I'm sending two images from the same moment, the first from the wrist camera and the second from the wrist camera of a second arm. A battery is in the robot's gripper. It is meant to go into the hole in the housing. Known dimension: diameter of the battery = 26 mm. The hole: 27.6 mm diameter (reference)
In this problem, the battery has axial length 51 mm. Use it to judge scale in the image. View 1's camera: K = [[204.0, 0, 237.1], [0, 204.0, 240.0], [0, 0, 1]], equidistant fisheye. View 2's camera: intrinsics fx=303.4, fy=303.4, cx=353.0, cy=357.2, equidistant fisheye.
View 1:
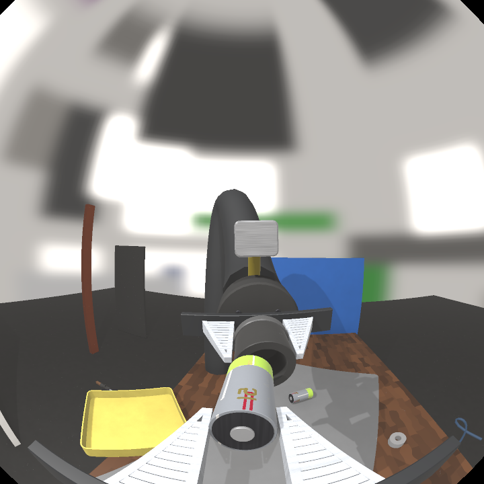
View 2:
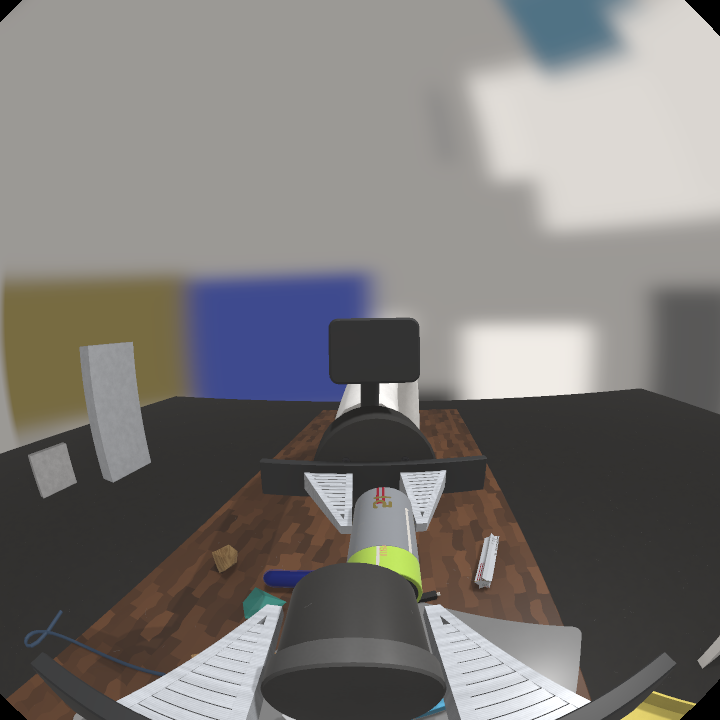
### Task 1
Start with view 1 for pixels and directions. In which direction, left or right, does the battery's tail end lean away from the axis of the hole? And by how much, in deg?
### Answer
Left, 4°
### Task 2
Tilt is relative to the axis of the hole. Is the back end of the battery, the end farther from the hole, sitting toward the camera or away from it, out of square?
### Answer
Toward the camera
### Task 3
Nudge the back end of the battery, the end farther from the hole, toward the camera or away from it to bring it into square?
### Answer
Away from it
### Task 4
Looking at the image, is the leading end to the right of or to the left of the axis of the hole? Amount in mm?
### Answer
Left, 9 mm
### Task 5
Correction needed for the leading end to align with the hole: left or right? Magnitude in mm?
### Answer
Right, 9 mm
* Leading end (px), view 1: [250, 373]
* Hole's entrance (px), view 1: [265, 367]
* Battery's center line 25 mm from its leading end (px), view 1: [247, 397]
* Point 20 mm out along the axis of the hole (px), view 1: [268, 388]
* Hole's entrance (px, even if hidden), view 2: [353, 605]
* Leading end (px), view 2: [382, 596]
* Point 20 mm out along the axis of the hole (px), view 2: [353, 567]
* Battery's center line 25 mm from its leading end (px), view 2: [383, 546]
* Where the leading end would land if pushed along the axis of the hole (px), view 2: [383, 606]
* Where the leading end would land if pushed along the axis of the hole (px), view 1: [250, 368]
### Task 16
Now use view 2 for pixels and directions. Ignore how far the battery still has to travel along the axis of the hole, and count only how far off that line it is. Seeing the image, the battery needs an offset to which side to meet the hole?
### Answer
The left
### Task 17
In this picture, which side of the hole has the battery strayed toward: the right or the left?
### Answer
It has strayed toward the right.
